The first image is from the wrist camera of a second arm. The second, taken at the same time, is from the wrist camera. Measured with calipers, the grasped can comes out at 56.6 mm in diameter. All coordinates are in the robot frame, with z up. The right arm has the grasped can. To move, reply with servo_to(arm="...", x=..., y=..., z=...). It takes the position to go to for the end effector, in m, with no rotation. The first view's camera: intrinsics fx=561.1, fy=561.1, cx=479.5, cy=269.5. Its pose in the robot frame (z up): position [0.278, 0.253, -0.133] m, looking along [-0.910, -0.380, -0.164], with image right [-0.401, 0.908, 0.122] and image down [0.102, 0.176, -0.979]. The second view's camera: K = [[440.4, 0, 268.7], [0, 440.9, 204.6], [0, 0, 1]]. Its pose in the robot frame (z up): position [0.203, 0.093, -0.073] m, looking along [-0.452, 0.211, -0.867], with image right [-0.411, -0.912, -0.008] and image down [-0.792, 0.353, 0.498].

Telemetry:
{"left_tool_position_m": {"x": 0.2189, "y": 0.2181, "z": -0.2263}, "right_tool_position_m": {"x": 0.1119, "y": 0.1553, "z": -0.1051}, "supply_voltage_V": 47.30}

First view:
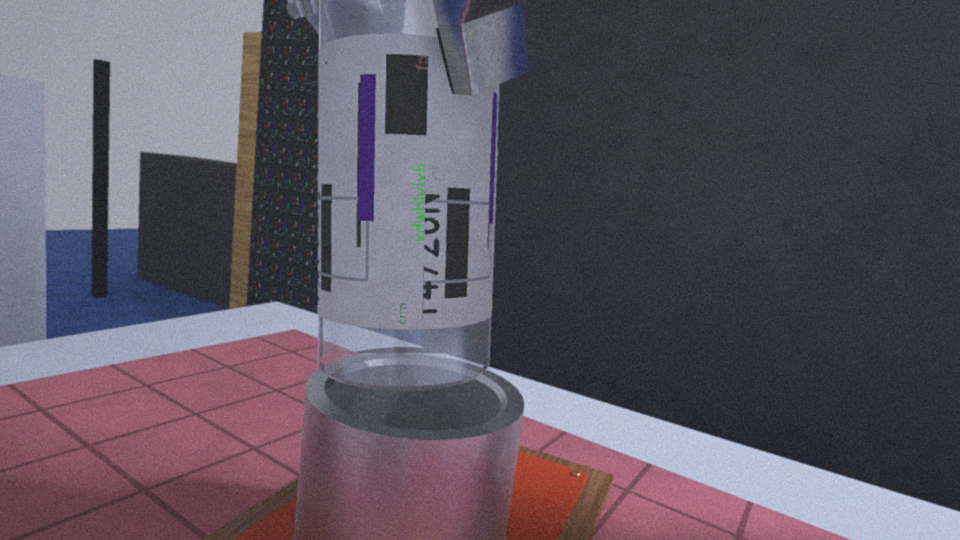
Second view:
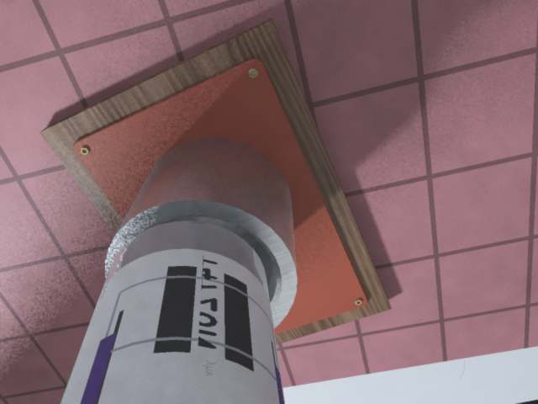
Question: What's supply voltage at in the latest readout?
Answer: 47.30 V
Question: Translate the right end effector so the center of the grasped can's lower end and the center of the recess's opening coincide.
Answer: servo_to(arm="right", x=0.1035, y=0.1565, z=-0.1156)
